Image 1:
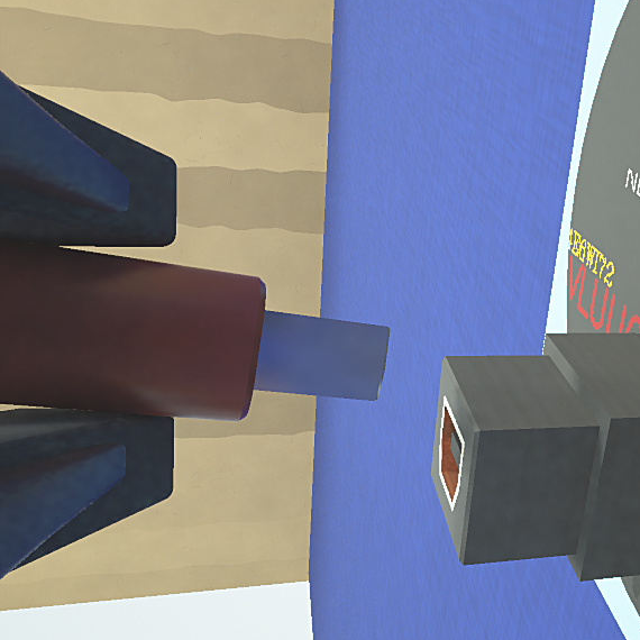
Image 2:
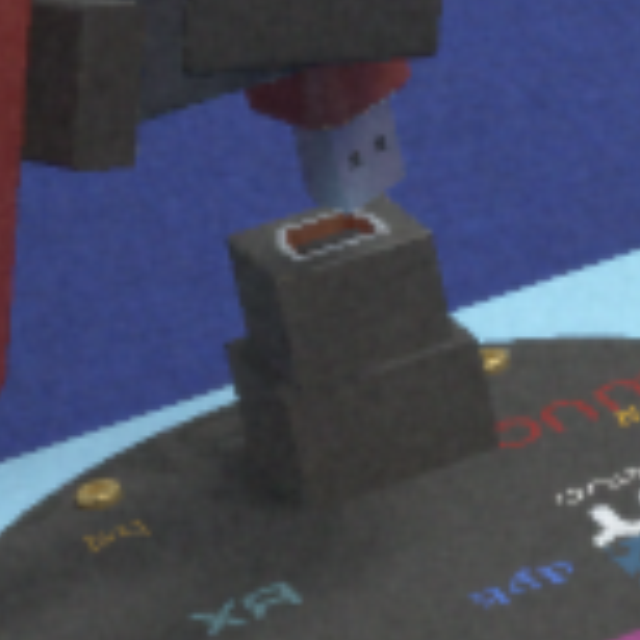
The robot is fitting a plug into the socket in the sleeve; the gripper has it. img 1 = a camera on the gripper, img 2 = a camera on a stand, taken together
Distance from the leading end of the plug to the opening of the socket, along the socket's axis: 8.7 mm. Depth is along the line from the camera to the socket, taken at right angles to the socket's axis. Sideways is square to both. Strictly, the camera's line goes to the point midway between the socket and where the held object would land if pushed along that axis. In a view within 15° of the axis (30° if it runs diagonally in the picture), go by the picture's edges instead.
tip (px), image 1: (375, 362)
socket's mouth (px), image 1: (450, 455)
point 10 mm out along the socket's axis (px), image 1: (356, 460)
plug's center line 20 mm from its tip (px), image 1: (157, 337)
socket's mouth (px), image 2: (328, 232)
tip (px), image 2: (351, 188)
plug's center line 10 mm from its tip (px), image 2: (333, 108)
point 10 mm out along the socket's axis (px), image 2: (310, 147)
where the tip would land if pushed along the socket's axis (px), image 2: (367, 263)
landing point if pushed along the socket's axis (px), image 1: (460, 361)
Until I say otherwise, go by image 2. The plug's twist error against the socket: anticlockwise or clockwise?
The twist error is anticlockwise.
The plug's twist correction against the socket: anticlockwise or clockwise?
The twist correction is clockwise.
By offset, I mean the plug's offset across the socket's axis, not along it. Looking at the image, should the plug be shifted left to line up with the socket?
Yes
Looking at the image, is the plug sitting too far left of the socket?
No
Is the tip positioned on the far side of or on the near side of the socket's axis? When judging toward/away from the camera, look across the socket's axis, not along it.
near side
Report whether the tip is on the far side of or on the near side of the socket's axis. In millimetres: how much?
10.8 mm to the near side
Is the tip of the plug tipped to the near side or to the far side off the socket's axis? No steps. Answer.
far side
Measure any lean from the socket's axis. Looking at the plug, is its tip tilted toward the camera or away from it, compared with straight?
away
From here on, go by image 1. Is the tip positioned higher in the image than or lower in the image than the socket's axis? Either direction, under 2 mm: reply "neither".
higher
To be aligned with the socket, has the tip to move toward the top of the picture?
no
